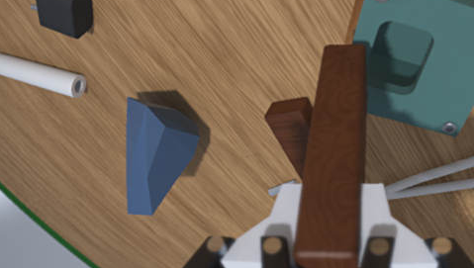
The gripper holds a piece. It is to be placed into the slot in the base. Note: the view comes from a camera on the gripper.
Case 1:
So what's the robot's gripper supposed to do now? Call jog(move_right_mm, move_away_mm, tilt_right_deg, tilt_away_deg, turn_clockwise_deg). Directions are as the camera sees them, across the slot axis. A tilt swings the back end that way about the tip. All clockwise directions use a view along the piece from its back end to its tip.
jog(19.0, -4.1, -6, 0, 15)
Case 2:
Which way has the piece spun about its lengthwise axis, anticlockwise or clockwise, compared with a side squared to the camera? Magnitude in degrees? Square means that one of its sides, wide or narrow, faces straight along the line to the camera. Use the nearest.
8° anticlockwise
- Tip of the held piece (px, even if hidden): [346, 72]
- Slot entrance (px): [397, 60]
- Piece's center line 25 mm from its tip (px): [342, 115]
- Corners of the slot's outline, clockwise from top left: [381, 17], [438, 34], [411, 97], [360, 84]
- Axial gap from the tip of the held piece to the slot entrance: 9 mm
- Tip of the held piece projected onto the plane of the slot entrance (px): [349, 59]
